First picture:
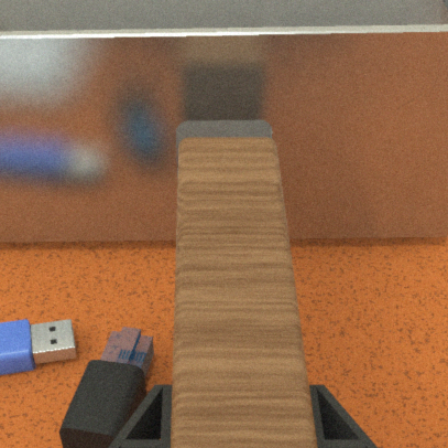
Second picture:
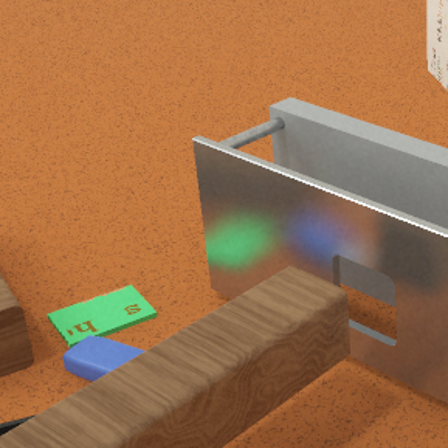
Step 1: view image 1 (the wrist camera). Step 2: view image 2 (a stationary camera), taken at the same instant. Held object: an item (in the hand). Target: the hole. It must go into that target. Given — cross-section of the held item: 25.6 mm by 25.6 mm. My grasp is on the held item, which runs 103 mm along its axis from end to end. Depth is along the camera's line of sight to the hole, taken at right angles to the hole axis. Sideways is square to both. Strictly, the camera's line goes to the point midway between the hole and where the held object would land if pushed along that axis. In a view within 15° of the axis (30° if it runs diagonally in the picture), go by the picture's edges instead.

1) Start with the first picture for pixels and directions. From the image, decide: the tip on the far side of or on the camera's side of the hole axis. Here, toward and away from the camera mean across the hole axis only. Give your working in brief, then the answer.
The first picture: tip at (226, 181), hole at (223, 165)
The second picture: tip at (318, 310), hole at (364, 300)
Let g be the gap along the axis, d the offset away from the first picture's camera, and s the offset to the right in the first picture
s ≈ 0.6 mm
In the first picture it looks 4.3 mm out along the axis: 0.51 g + 0.86 d = 4.3
In the second picture it looks 13.5 mm out along the axis: 0.8 g + 0.4 d - 0.46 s = 13.5
Solving: g = 20.9 mm, d = -7.4 mm
Final answer: Camera's side
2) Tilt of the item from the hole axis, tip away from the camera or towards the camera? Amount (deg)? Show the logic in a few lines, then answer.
If it were straight, the item would be seen about 32° from end-on
It's seen about 32° from end-on
Its back end leans 32 - 32 = 0°
Final answer: 0 degrees
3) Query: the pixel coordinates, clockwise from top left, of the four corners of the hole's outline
(175, 121), (273, 119), (267, 204), (178, 206)
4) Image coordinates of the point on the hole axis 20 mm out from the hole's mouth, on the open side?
(225, 203)
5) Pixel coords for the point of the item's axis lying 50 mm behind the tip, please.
(232, 304)
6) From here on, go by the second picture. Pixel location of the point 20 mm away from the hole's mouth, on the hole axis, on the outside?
(322, 328)
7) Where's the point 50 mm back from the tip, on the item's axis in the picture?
(191, 394)
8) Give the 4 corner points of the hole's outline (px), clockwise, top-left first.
(331, 252), (395, 278), (396, 348), (335, 320)
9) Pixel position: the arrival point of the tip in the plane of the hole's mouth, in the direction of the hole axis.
(363, 281)
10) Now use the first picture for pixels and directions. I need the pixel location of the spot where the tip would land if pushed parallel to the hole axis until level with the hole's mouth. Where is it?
(224, 141)
